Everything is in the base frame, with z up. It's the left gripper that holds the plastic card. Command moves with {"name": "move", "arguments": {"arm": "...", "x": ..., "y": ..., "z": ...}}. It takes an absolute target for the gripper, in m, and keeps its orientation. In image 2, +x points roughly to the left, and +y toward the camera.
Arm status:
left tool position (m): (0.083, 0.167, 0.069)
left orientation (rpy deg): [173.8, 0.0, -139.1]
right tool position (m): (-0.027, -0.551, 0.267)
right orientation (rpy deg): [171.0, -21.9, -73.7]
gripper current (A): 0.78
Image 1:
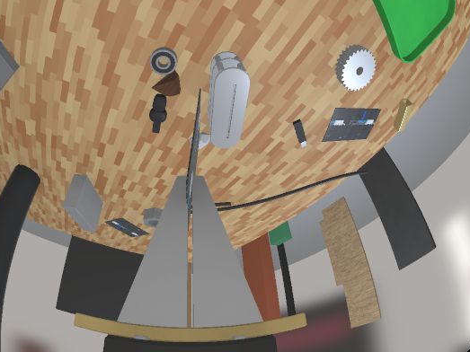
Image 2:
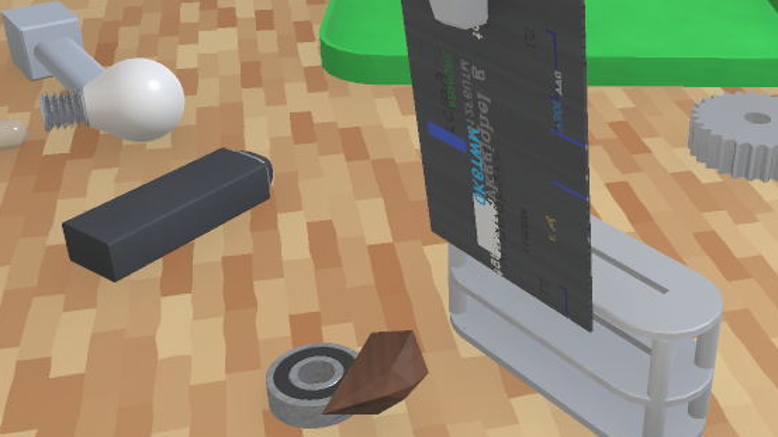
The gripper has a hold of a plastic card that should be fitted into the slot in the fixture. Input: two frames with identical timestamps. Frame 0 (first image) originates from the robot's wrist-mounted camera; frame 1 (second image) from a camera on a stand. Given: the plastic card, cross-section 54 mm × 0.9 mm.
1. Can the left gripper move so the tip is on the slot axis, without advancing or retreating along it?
{"name": "move", "arguments": {"arm": "left", "x": 0.064, "y": 0.148, "z": 0.069}}
